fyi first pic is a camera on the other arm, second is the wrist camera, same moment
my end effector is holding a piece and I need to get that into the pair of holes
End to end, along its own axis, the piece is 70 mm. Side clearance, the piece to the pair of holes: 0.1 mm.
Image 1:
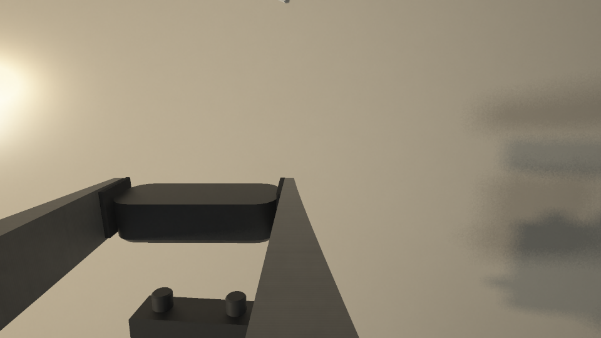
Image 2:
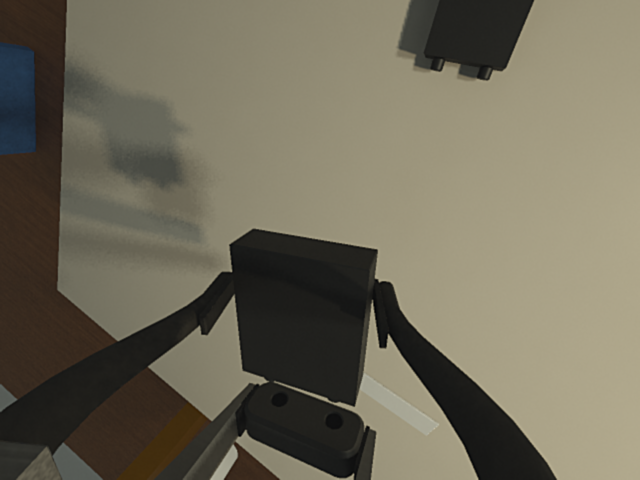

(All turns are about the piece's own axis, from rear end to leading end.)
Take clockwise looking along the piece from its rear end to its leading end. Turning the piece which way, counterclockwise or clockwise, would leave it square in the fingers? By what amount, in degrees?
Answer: counterclockwise, 14 degrees

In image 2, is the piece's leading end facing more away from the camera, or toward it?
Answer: away
